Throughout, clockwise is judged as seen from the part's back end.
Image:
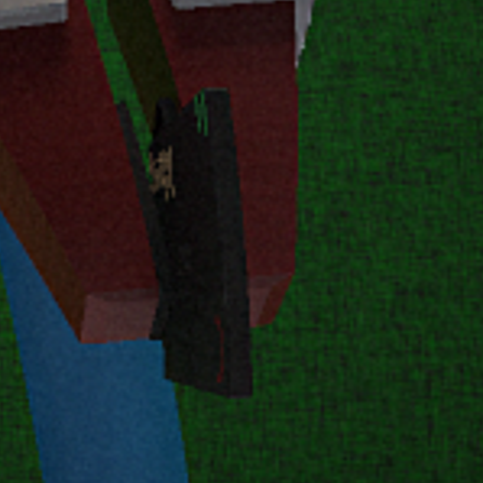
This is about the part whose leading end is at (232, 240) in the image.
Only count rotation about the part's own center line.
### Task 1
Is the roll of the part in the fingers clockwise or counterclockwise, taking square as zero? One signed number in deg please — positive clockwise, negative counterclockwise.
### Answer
-4
